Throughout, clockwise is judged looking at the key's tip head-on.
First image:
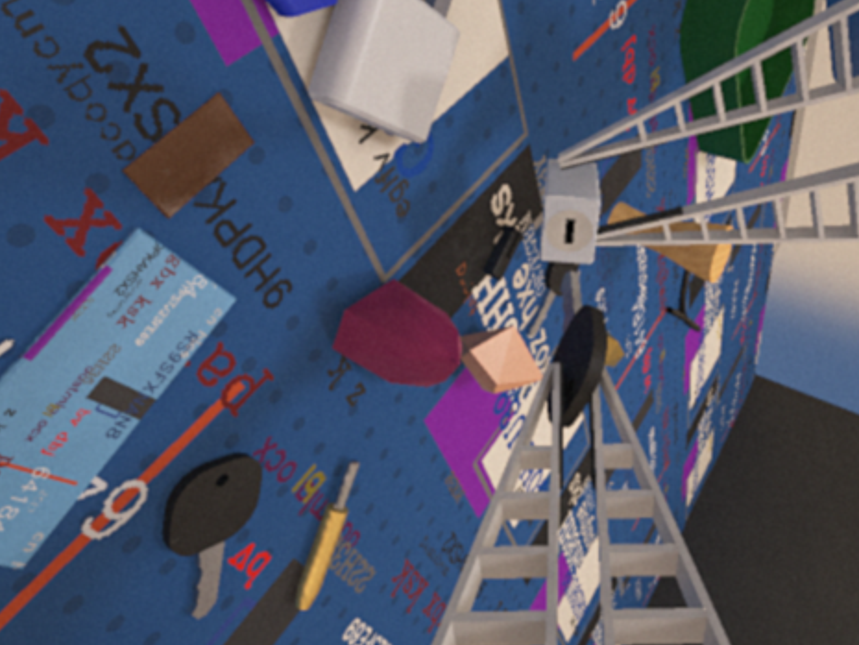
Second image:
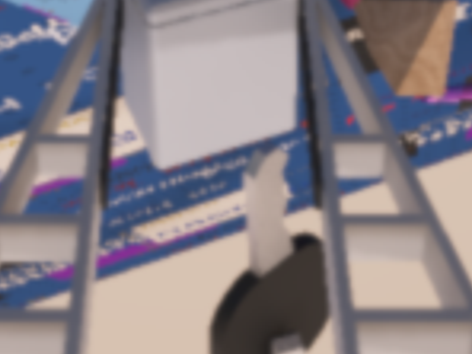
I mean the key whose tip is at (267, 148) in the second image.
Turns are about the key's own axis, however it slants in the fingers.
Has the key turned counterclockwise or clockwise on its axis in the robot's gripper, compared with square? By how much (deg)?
counterclockwise, 25°
